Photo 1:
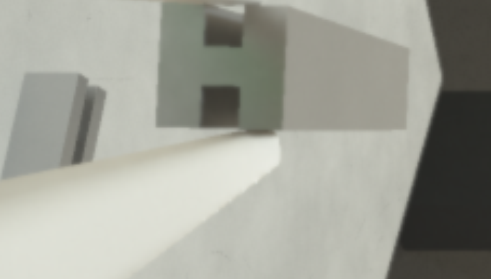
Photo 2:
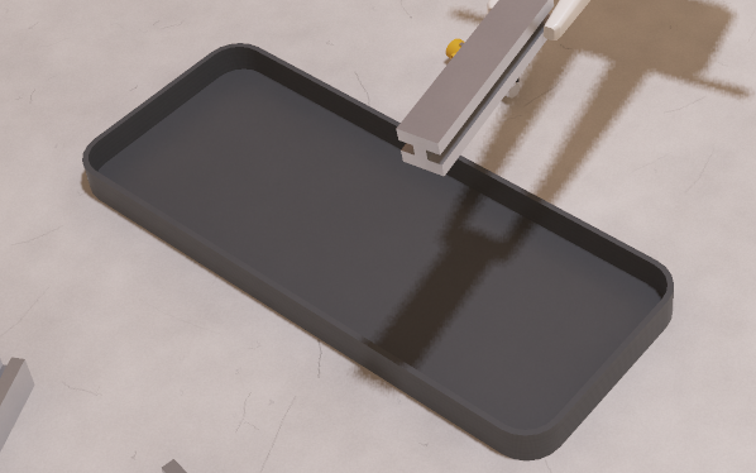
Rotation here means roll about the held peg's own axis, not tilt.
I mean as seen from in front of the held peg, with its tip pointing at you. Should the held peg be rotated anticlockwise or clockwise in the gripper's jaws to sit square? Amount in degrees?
5.6 deg clockwise

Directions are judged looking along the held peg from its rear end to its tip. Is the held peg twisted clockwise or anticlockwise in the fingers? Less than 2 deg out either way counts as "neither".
Clockwise

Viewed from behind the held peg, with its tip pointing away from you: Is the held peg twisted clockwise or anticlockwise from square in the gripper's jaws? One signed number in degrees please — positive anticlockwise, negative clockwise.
-5.6

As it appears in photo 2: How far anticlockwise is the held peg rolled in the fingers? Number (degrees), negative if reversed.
+5.6
